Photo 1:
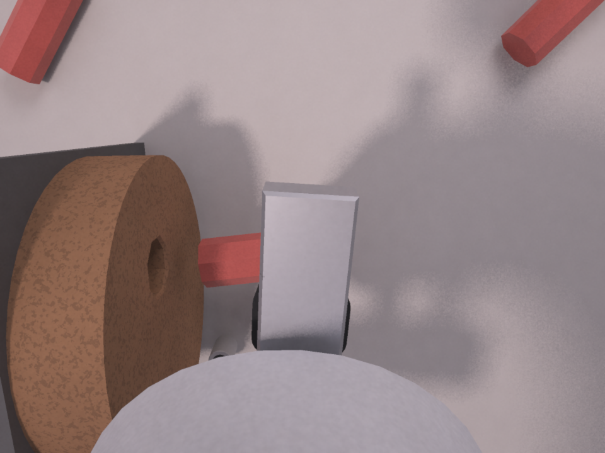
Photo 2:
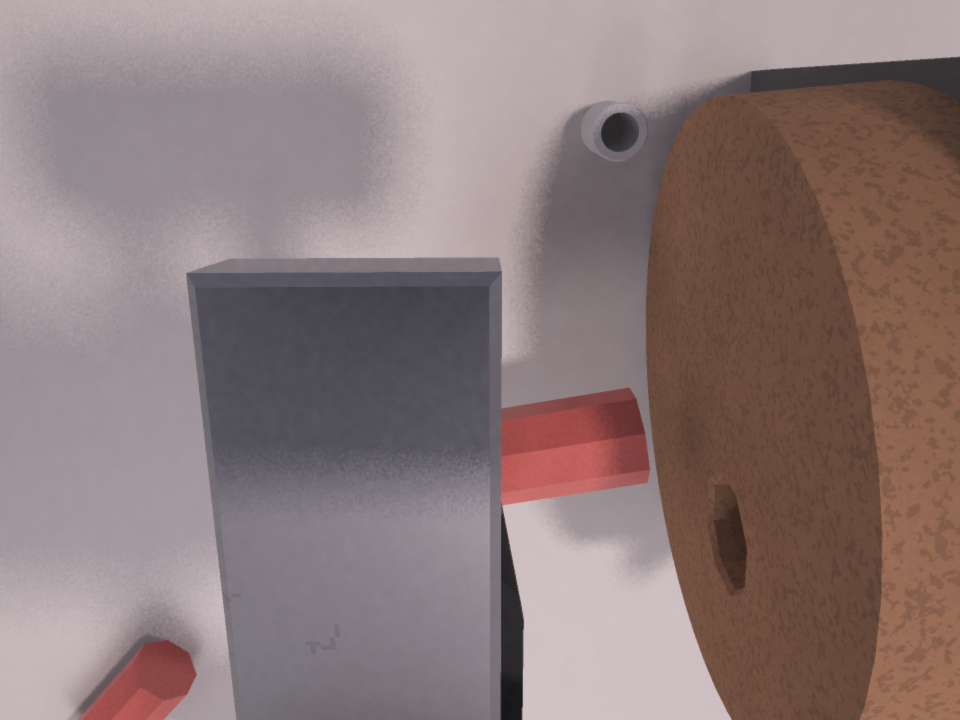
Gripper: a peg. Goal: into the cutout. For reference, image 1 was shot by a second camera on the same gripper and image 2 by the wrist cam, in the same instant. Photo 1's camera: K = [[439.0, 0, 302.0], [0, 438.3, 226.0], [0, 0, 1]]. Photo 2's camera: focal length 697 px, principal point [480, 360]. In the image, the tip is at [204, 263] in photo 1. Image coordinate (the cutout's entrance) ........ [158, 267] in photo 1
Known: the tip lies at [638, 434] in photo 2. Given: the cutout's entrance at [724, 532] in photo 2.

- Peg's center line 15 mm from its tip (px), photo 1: [241, 259]
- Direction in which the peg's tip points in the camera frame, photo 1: [-0.99, 0.11, 0.02]
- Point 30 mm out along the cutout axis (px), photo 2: [554, 544]
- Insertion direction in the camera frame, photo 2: [1.00, -0.08, -0.03]
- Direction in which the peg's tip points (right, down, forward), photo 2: [0.98, -0.17, -0.07]
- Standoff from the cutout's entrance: 9.8 mm
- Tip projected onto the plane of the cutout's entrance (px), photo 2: [686, 431]
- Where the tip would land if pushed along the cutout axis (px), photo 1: [180, 263]
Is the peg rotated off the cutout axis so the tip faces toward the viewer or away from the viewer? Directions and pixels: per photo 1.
Away
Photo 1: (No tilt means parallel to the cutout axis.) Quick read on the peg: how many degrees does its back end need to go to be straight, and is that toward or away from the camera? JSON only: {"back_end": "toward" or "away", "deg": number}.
{"back_end": "away", "deg": 2}
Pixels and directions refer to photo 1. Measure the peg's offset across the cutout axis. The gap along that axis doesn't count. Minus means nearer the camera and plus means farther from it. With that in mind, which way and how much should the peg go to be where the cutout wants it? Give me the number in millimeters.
-26.3 mm
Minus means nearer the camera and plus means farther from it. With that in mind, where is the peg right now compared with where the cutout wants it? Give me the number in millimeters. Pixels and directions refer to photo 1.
+26.3 mm
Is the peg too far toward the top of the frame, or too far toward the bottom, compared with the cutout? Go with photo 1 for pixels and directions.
Too far toward the top
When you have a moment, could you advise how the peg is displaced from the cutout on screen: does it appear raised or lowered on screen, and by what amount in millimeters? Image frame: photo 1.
Raised, 1.1 mm
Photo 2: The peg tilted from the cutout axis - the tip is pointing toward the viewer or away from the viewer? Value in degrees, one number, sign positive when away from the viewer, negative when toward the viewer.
-3
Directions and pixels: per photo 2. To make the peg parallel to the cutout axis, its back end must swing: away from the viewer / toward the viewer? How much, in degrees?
3 degrees toward
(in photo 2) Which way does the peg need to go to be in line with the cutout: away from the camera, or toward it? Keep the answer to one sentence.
It needs to go toward the camera.
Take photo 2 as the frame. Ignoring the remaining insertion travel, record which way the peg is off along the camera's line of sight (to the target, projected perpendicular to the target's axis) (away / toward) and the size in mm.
Away, 17.8 mm
